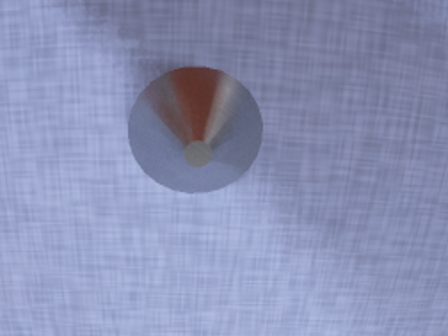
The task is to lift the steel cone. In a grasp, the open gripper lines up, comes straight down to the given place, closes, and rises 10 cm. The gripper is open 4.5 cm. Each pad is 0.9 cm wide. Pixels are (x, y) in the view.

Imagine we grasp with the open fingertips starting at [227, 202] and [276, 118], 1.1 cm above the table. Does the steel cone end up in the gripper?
No.
